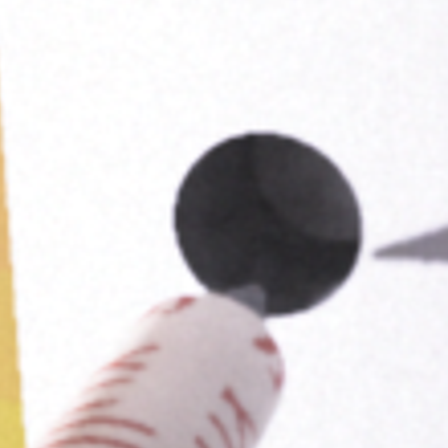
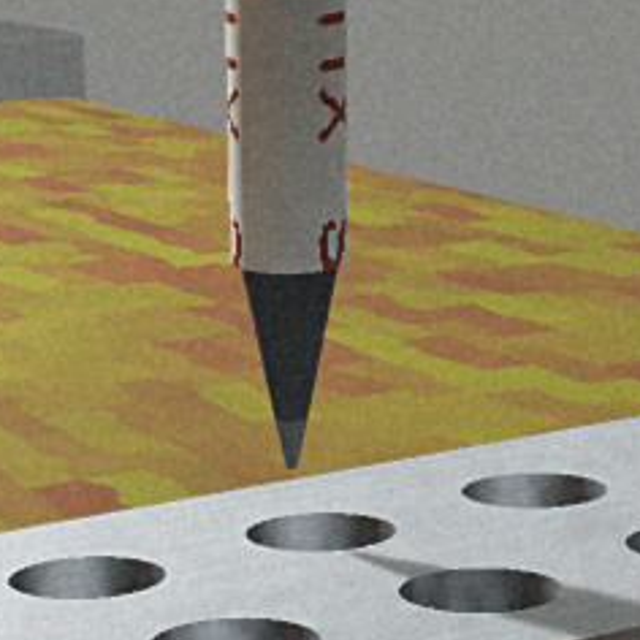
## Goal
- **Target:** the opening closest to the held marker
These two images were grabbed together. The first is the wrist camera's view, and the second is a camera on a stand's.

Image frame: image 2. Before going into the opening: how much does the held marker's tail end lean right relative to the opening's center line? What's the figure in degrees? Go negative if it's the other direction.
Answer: 0.9
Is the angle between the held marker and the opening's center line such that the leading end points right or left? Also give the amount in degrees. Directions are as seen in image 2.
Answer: Left, 0.9°
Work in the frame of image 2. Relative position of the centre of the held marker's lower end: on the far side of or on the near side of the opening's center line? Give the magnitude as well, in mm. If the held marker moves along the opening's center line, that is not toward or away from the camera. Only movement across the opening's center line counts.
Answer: Near side, 2.6 mm
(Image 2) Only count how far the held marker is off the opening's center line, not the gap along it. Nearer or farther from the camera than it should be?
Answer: nearer
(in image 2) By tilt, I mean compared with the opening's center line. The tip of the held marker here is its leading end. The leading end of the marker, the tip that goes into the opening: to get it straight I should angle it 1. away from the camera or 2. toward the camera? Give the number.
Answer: 2
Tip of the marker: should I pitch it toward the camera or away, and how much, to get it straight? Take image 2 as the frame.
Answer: Toward, 3.4°
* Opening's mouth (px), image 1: (267, 225)
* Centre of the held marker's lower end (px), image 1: (254, 292)
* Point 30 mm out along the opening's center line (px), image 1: (176, 312)
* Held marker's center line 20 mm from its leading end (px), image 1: (208, 362)
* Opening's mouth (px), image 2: (320, 531)
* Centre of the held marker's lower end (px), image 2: (291, 467)
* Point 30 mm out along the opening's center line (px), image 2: (314, 260)
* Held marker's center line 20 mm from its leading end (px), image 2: (289, 286)
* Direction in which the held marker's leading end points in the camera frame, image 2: [0.02, 0.93, 0.37]
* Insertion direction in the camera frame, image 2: [0.04, 0.95, 0.31]
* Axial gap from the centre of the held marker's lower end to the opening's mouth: 8.0 mm
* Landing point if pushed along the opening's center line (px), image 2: (293, 538)
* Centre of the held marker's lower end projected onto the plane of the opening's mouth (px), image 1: (275, 269)
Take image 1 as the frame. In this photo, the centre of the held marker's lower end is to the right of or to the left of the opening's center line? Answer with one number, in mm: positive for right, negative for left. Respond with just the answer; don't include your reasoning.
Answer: 0.4
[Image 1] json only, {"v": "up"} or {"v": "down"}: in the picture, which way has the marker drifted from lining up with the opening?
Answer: {"v": "down"}
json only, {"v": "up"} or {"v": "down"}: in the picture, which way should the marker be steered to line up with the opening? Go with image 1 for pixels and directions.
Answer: {"v": "up"}
